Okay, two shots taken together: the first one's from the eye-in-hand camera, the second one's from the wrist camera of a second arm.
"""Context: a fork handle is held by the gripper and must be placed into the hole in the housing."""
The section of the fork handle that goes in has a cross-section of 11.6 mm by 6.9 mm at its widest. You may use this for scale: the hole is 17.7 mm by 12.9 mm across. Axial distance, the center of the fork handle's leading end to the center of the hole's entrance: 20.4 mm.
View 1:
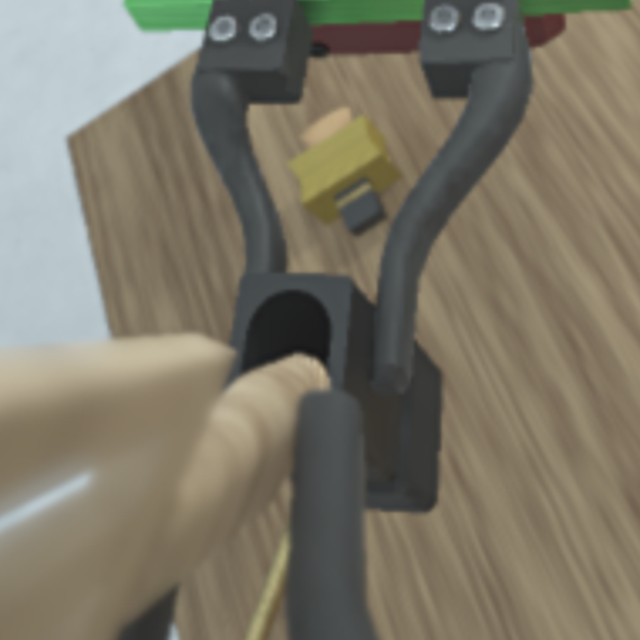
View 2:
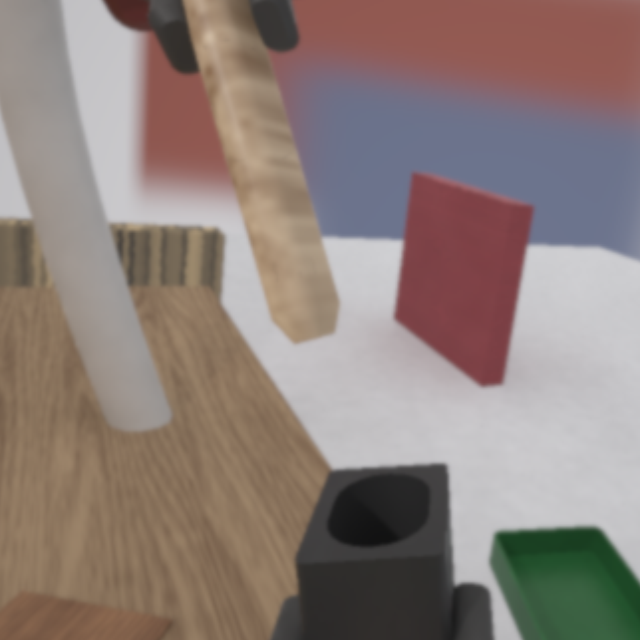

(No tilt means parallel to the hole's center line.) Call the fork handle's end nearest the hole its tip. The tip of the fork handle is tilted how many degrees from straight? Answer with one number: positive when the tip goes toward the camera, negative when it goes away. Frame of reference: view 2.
+16°

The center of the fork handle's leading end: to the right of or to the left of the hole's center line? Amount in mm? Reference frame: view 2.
7 mm left

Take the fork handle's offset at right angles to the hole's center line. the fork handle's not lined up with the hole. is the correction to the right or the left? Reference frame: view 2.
to the right

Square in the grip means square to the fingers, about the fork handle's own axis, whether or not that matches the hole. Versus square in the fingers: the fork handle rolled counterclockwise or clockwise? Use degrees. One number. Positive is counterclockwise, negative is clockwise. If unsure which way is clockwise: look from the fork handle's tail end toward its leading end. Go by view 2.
-25

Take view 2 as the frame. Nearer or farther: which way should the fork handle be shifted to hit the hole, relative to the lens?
Nearer

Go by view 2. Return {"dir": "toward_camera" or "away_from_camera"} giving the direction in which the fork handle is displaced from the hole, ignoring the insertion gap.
{"dir": "away_from_camera"}

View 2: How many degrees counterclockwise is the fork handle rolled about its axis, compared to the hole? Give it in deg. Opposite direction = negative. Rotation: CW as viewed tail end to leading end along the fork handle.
-19

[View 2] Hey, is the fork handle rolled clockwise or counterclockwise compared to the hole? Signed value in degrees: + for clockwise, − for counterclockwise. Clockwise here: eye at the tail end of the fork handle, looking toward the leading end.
19

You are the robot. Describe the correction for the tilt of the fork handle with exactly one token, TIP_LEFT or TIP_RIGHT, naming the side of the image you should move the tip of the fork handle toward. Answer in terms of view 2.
TIP_LEFT
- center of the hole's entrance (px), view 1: (286, 353)
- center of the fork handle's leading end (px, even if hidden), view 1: (294, 405)
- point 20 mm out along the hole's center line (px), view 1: (238, 315)
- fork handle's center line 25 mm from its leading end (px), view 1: (273, 424)
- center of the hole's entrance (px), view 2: (380, 506)
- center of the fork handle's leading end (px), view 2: (315, 338)
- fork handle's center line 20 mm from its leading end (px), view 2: (276, 203)
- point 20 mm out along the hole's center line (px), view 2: (369, 361)
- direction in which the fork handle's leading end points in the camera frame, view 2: [0.29, 0.96, -0.04]
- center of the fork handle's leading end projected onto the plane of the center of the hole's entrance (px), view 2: (327, 472)
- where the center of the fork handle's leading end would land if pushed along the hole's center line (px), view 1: (338, 436)
